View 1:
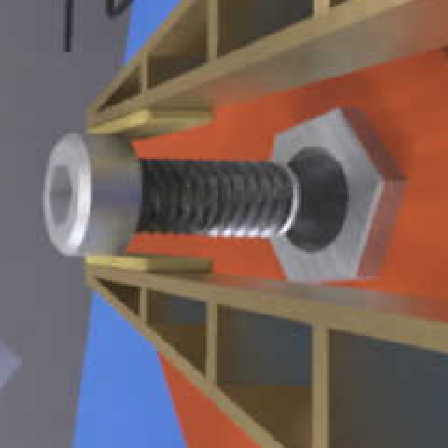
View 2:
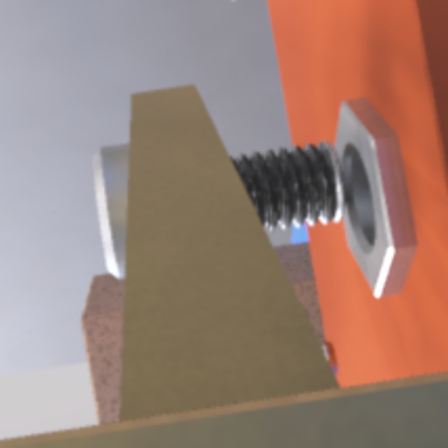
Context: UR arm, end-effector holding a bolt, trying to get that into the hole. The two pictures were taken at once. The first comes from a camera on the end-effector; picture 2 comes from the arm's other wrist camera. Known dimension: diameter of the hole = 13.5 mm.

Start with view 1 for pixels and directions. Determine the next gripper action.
Move the bolt 4.7 mm nearer to the camera. Then slide it straight in.
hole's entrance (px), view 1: [310, 199]
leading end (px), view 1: [276, 199]
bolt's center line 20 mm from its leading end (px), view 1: [145, 196]
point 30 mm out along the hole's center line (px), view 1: [104, 198]
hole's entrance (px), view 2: [357, 198]
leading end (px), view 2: [334, 181]
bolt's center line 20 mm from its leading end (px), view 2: [193, 200]
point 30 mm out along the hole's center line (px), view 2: [140, 233]
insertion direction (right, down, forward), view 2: [0.99, -0.16, 0.02]
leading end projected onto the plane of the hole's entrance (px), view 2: [348, 178]
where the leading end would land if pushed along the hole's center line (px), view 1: [290, 199]
